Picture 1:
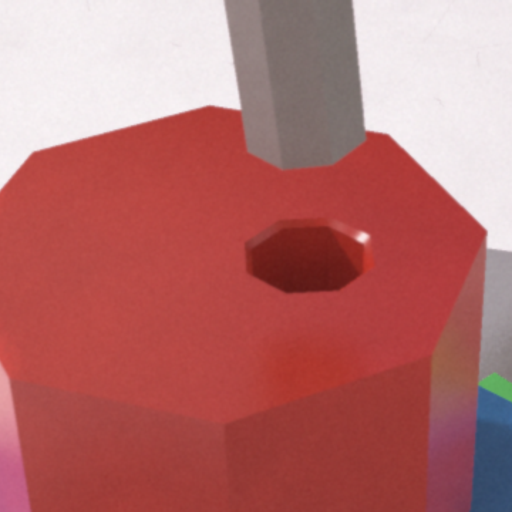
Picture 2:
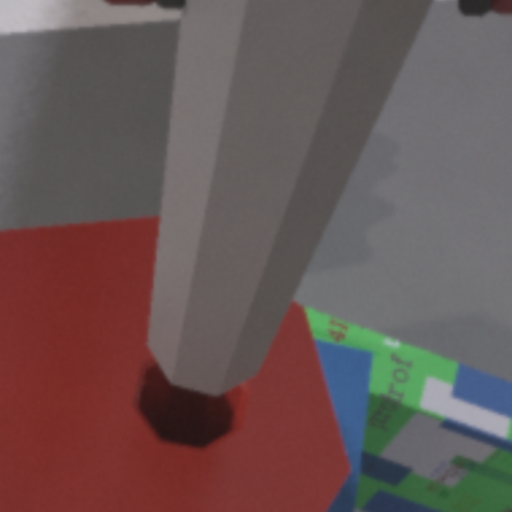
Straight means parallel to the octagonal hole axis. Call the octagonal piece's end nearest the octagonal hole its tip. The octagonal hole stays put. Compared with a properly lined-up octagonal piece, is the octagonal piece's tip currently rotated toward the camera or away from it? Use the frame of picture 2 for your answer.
The tip is rotated 7° away from the camera.
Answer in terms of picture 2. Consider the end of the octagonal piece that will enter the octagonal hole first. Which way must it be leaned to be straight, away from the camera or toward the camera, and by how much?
Toward the camera, 7°
